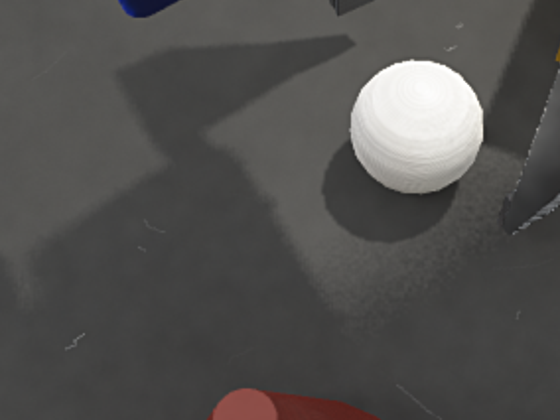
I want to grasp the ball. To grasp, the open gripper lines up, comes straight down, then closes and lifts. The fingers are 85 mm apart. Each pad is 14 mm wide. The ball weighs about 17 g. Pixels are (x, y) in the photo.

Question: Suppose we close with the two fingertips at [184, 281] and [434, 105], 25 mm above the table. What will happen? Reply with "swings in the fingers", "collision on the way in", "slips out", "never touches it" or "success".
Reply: collision on the way in
